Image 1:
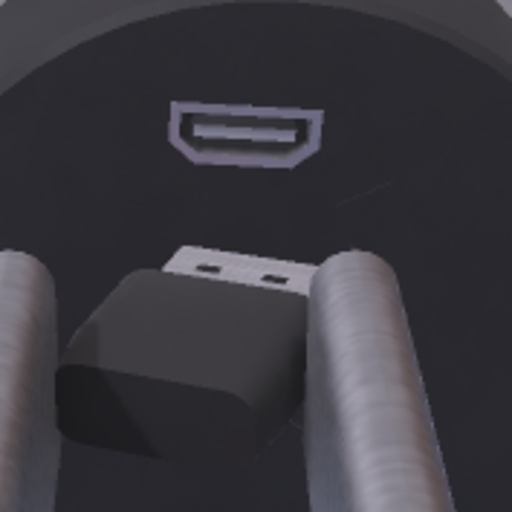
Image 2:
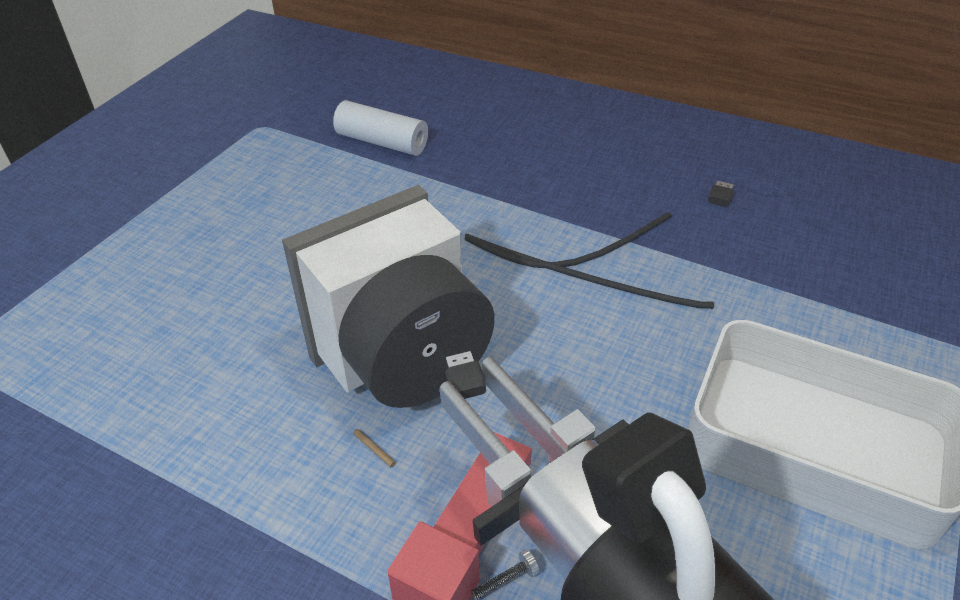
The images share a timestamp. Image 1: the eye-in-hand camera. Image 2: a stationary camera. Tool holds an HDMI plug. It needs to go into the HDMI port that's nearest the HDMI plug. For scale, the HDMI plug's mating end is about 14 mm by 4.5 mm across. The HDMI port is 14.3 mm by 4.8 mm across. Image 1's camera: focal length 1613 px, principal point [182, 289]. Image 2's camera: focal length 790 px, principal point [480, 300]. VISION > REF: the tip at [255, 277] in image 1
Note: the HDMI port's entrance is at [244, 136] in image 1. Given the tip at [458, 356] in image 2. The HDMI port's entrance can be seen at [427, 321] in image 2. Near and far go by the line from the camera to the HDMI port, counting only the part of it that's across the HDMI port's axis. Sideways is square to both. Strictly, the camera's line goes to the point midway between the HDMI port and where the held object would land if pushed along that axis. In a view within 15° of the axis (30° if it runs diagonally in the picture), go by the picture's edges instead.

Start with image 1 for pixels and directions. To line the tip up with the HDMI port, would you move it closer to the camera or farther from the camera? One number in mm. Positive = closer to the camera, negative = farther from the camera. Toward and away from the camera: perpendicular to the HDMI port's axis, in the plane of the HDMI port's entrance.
0.9

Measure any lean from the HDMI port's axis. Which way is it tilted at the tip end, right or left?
right

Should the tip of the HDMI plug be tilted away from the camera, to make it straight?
No

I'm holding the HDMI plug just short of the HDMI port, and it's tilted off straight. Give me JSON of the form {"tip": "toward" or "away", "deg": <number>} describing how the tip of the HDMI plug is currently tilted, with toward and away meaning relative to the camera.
{"tip": "away", "deg": 4}
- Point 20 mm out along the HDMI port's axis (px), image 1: [251, 213]
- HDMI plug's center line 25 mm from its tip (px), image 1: [159, 406]
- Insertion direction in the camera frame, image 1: [0.00, -0.46, 0.89]
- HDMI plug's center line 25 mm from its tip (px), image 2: [469, 390]
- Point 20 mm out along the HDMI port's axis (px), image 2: [446, 342]
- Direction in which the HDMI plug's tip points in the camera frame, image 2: [-0.26, -0.67, 0.69]
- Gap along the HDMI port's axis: 32.0 mm
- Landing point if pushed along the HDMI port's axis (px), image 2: [427, 322]
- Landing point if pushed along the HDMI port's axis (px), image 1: [243, 144]

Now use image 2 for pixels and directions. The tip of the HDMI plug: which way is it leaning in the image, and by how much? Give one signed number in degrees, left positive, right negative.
-18°

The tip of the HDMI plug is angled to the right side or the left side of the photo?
It is angled to the right side.

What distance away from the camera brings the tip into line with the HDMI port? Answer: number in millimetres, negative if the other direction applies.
-0.8

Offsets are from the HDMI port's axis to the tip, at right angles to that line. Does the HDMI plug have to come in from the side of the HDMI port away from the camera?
Yes
